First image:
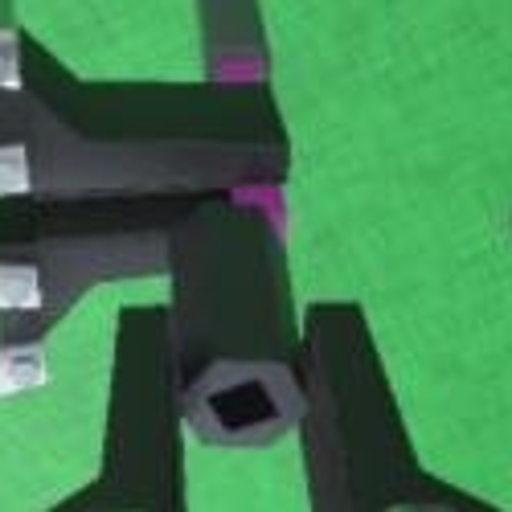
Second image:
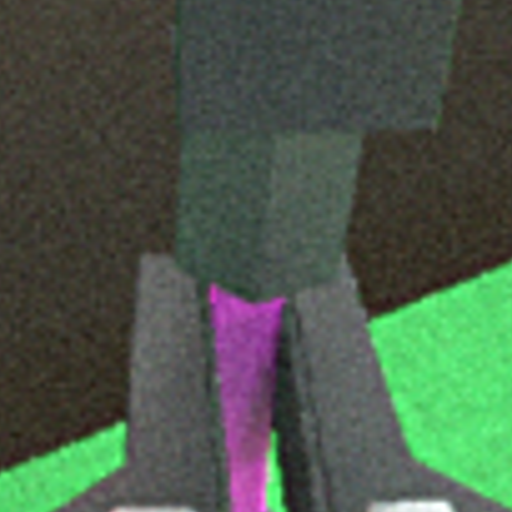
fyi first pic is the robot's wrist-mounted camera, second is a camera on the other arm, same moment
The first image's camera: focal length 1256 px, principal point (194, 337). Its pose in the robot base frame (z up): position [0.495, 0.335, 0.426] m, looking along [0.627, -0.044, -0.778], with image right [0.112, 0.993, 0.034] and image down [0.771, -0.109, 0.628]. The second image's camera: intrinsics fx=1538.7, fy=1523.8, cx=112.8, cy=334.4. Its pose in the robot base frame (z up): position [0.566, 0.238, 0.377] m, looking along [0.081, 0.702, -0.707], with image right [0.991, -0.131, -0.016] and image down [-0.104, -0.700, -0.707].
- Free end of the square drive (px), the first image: (264, 233)
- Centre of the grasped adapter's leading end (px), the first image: (227, 243)
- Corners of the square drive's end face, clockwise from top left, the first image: (241, 214), (289, 212), (287, 252), (239, 253)
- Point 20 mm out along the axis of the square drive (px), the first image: (279, 327)
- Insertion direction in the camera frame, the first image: [-0.05, -0.63, 0.78]
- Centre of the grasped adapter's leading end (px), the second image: (255, 246)
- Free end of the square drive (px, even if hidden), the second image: (248, 224)
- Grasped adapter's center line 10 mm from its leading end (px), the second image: (266, 153)
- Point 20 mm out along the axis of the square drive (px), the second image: (259, 31)
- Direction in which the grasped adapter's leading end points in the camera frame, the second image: [-0.02, 0.71, 0.70]
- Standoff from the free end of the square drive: 1.8 mm
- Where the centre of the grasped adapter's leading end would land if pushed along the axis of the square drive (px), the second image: (254, 262)
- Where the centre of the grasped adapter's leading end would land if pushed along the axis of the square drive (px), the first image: (226, 235)
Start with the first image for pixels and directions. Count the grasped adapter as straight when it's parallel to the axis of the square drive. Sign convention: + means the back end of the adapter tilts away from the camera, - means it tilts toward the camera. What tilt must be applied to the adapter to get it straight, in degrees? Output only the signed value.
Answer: -2.2
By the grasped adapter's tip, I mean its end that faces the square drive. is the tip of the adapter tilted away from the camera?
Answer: no
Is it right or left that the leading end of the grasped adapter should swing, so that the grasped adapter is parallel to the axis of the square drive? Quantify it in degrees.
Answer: Left, 1.0°
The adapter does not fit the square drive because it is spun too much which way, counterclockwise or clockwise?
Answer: counterclockwise
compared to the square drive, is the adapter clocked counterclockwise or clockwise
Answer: counterclockwise
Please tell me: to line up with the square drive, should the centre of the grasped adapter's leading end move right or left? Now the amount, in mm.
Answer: Right, 5.0 mm
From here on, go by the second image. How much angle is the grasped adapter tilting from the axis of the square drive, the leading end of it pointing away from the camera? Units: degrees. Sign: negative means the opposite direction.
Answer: +0.4
